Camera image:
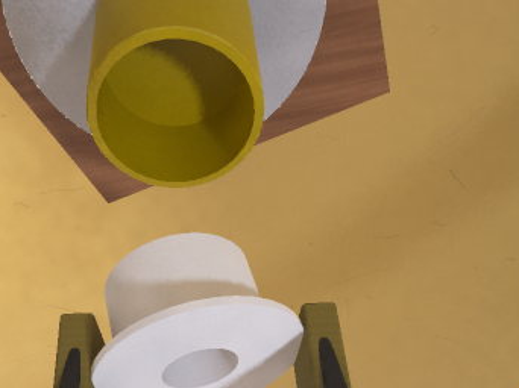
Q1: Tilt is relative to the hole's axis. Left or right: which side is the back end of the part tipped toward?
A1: Right
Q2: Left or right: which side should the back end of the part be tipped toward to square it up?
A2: Left
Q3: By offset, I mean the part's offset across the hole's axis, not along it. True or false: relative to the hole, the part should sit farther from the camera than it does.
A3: False
